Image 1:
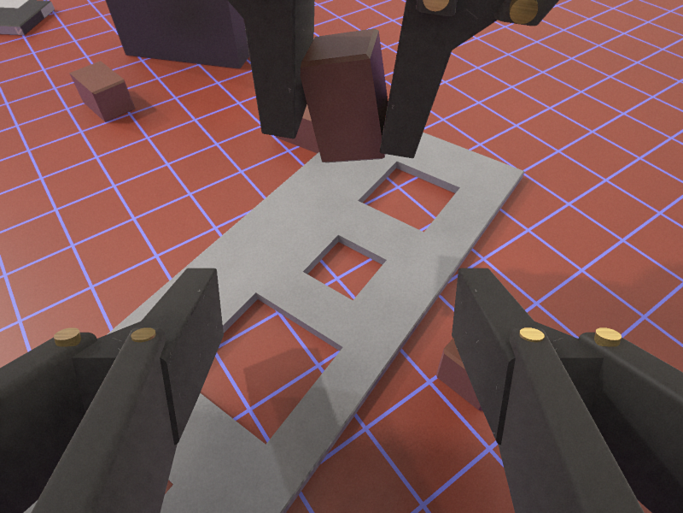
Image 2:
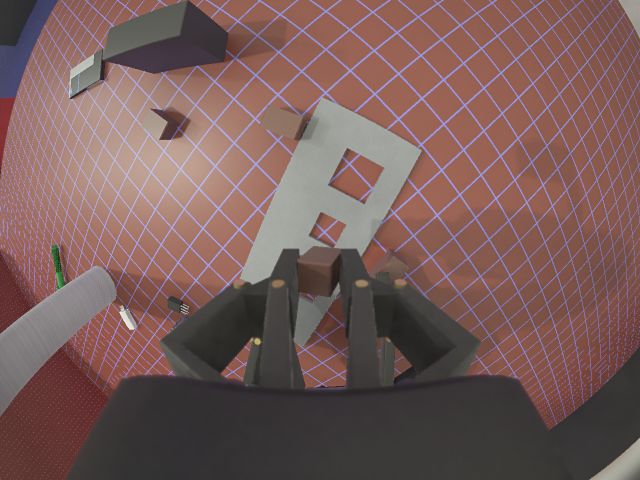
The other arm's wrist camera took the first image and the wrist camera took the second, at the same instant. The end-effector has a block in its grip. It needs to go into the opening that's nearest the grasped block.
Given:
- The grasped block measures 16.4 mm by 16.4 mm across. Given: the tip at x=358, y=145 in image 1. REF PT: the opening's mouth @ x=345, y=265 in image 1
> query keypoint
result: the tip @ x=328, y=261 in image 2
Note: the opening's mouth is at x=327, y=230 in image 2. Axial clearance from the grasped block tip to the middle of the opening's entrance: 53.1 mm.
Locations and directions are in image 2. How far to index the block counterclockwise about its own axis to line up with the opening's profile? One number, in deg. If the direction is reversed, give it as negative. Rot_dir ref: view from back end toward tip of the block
-26
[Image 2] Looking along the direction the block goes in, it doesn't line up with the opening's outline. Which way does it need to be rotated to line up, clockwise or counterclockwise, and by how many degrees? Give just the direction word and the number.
clockwise 26
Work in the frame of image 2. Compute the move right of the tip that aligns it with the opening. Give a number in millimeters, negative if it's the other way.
-4.2
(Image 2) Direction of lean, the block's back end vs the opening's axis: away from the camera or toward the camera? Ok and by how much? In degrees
3 deg toward
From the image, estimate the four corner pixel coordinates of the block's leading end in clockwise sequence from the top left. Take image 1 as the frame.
x=336, y=133, x=387, y=129, x=382, y=159, x=326, y=162
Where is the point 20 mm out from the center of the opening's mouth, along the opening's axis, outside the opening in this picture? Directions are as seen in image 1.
x=344, y=226
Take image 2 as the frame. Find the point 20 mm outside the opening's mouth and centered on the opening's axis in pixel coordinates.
x=325, y=239
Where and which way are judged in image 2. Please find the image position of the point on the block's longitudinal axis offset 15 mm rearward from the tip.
x=320, y=270
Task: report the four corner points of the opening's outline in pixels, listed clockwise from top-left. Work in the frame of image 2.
x=320, y=211, x=346, y=224, x=333, y=248, x=308, y=236
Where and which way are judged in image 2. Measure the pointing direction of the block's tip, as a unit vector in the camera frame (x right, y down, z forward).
[0.28, -0.24, 0.93]
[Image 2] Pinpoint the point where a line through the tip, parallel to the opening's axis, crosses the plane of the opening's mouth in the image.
x=332, y=231
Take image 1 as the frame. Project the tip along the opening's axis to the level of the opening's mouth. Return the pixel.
x=356, y=268
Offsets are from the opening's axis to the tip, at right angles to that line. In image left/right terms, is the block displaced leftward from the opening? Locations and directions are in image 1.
No
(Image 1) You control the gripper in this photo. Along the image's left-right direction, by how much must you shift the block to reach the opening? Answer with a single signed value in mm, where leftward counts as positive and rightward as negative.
+3.9 mm
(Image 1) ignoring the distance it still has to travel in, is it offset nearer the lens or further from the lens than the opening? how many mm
nearer the lens, 1.4 mm
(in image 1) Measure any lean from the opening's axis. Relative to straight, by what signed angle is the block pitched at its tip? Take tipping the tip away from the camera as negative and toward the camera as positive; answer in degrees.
+7°
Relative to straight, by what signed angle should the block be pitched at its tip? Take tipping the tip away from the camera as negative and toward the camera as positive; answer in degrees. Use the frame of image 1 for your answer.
-7°
